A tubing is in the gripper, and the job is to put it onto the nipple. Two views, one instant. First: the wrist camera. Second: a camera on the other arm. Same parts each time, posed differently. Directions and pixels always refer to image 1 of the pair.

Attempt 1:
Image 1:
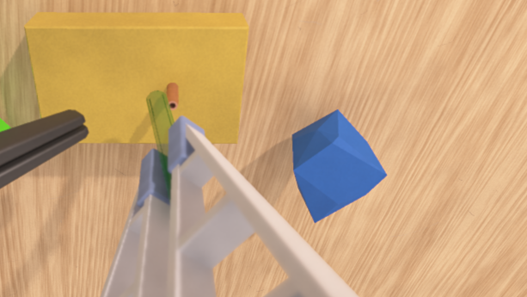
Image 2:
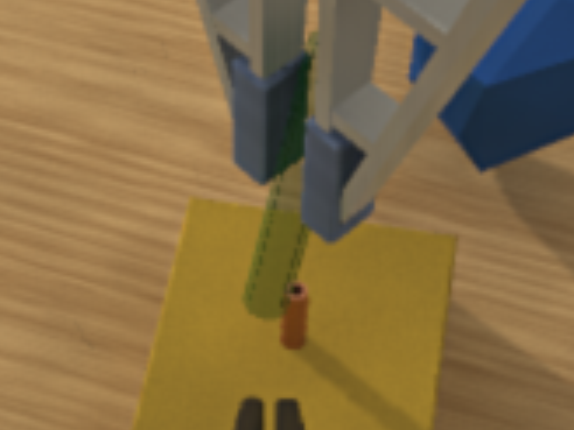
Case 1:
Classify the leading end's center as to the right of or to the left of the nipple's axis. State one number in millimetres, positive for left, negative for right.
5
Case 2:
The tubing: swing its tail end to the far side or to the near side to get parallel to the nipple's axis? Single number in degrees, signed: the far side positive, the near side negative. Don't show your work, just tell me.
-8
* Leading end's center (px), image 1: (156, 98)
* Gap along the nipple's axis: 3 mm

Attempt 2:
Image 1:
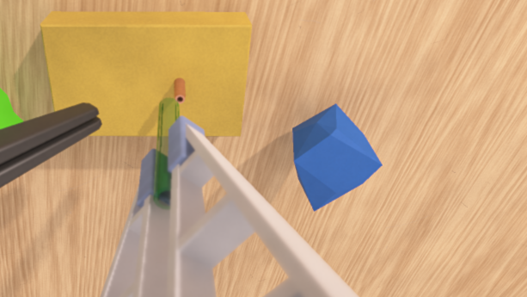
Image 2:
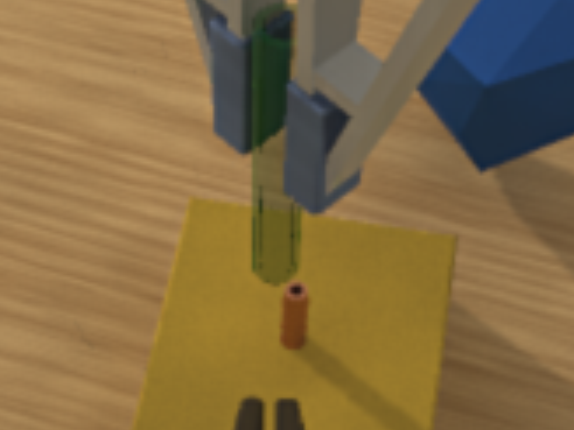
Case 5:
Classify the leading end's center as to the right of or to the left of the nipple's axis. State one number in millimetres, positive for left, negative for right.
4
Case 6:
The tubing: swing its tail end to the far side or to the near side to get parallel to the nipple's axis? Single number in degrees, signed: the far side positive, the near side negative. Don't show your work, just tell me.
0
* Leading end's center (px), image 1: (169, 106)
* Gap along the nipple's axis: 11 mm

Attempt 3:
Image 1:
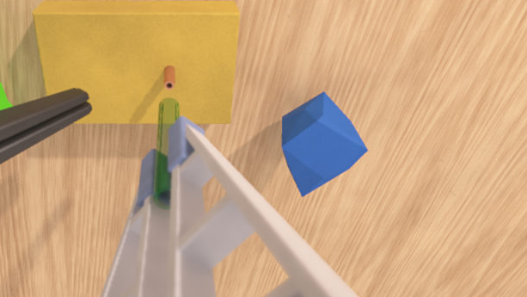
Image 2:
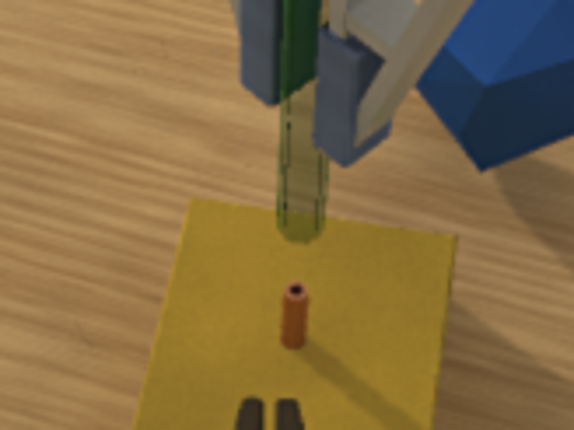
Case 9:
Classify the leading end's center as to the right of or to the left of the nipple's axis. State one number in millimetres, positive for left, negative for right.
0
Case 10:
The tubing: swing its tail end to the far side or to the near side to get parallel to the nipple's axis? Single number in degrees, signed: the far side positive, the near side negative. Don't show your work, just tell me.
0
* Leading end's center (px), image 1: (169, 106)
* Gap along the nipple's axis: 17 mm

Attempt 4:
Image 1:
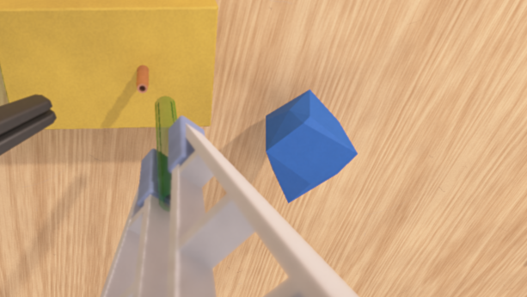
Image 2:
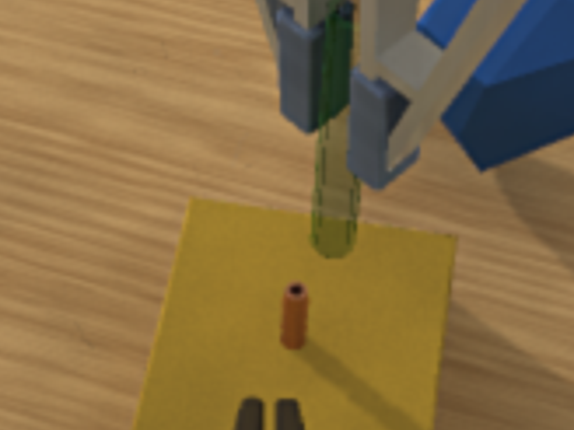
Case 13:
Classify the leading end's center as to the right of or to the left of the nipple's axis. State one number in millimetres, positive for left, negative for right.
-8
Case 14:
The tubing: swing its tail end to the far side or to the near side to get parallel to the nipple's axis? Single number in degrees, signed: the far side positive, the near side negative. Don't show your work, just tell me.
0
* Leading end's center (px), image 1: (165, 104)
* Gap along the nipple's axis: 4 mm

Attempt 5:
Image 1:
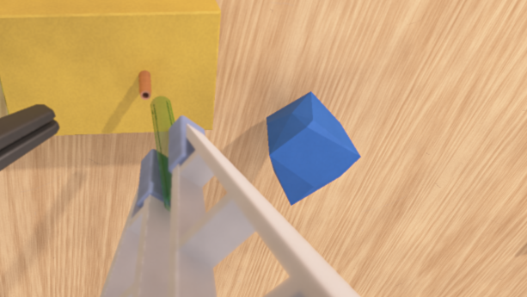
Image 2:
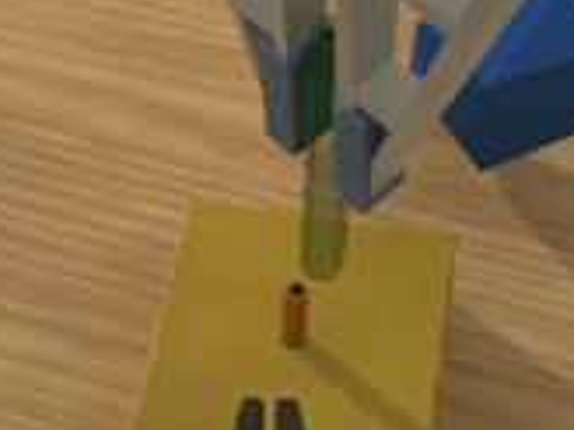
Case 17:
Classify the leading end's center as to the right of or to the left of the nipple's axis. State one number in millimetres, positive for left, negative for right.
-5
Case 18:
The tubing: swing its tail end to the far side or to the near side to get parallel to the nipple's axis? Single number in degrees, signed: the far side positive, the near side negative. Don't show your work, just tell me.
1
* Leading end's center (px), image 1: (160, 104)
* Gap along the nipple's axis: 1 mm
